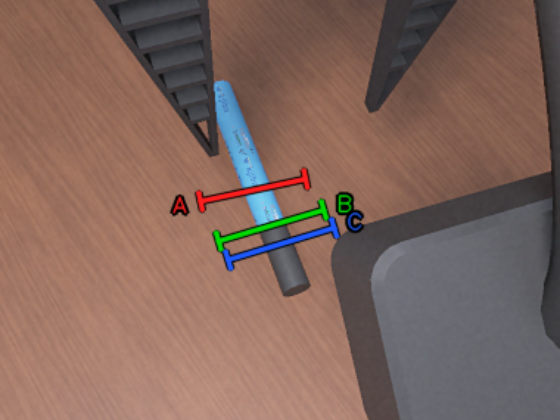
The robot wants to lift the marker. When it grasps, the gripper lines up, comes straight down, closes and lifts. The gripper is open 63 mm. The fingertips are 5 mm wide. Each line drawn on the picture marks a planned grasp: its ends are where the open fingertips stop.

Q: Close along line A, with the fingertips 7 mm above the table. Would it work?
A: Yes
